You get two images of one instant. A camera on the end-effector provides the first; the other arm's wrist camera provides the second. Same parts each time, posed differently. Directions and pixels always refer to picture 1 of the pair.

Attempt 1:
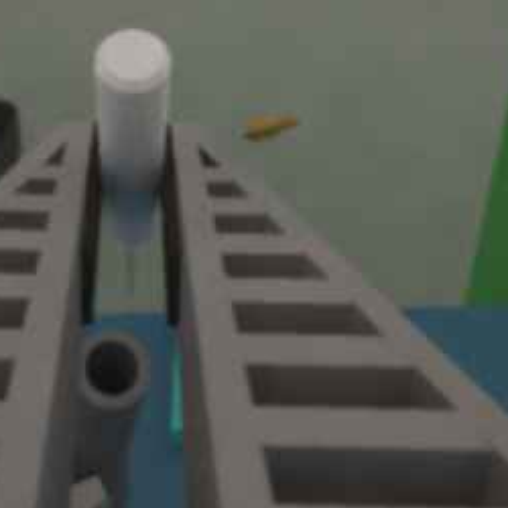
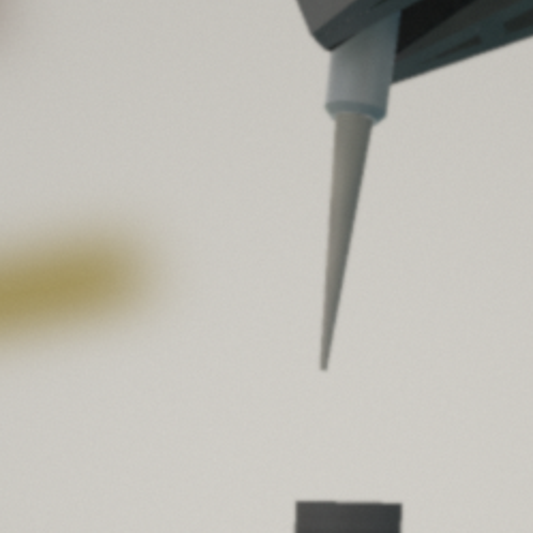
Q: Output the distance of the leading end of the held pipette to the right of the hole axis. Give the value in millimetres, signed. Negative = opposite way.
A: 0.5
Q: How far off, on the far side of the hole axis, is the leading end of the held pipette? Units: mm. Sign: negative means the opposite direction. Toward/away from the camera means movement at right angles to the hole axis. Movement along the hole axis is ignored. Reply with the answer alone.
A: 5.3
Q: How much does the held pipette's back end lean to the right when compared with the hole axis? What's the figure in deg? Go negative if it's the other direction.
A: -4
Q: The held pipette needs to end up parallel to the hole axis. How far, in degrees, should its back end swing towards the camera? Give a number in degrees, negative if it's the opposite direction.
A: -10
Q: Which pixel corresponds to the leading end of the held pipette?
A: (130, 295)
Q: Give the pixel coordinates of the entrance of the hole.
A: (111, 367)

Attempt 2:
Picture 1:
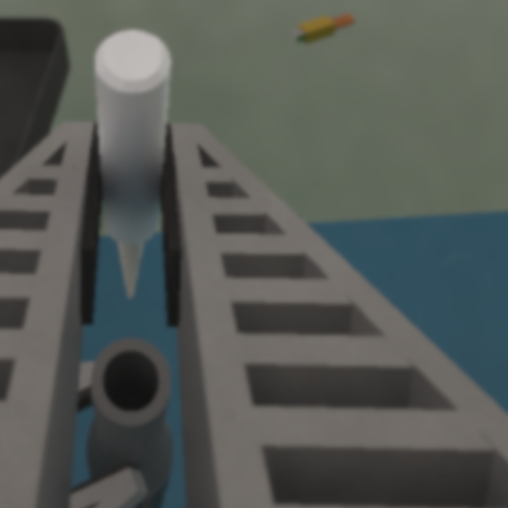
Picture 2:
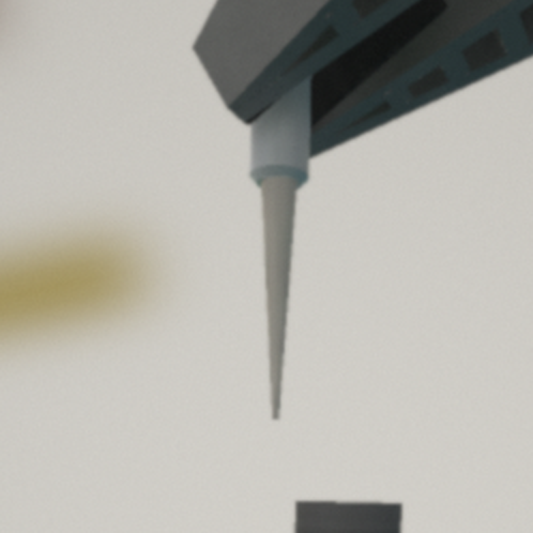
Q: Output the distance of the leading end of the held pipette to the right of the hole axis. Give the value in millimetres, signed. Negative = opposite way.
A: -0.3
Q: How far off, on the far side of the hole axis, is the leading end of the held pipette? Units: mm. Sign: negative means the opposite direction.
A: 11.7
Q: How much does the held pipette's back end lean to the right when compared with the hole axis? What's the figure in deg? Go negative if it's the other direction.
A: 0
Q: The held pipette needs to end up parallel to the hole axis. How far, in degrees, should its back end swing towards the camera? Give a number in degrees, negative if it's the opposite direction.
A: 0
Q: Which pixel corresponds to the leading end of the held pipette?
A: (130, 295)
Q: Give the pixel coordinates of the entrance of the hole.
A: (130, 380)

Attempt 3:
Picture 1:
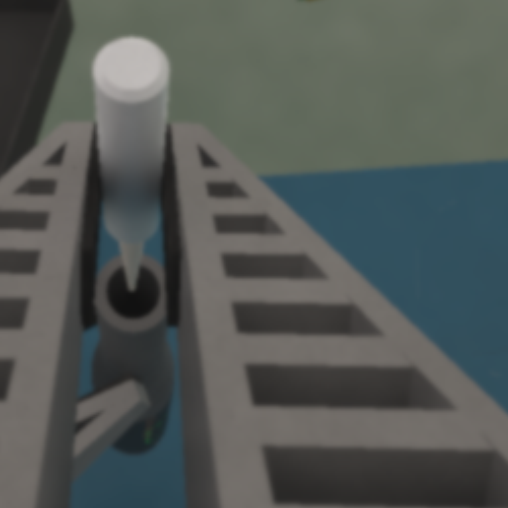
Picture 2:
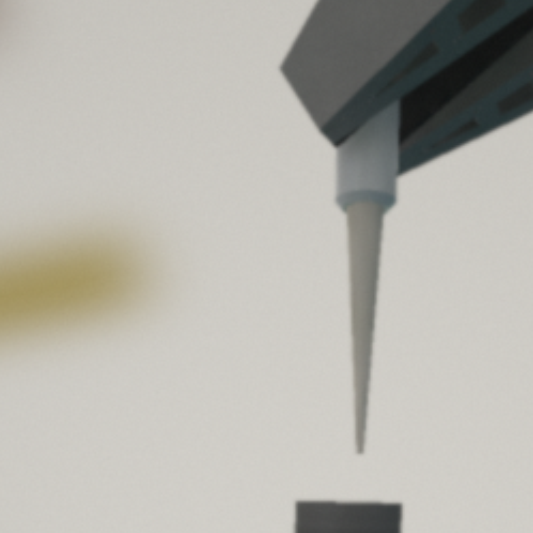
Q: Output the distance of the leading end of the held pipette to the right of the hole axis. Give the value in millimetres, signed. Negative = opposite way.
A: -0.3
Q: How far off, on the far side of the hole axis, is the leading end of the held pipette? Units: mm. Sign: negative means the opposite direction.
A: -1.6
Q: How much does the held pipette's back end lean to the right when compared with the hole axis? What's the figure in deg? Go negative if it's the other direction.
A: 0
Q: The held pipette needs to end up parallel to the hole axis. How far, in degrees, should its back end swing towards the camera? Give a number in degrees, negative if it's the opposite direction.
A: 0
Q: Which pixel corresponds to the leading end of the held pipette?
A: (131, 288)
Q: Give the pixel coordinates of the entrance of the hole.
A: (133, 291)

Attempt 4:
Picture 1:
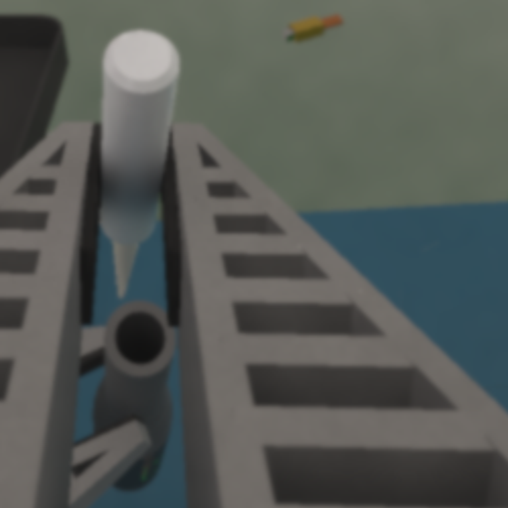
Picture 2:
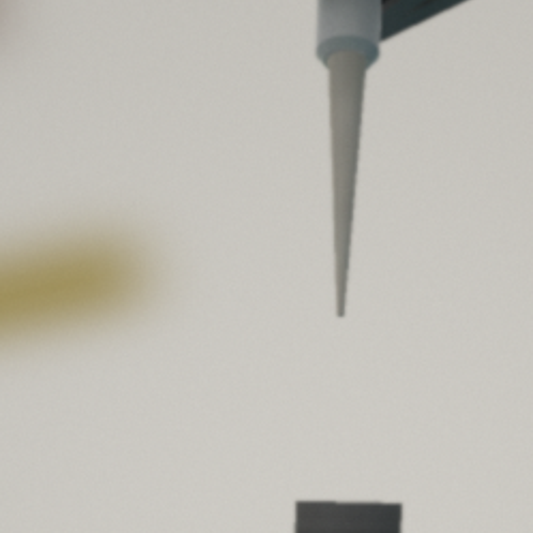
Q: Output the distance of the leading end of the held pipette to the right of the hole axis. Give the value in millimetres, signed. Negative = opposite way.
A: -4.3
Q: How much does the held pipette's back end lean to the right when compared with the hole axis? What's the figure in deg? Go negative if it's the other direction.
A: 1
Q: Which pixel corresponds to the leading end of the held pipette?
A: (121, 295)
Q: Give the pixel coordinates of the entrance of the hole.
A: (140, 337)
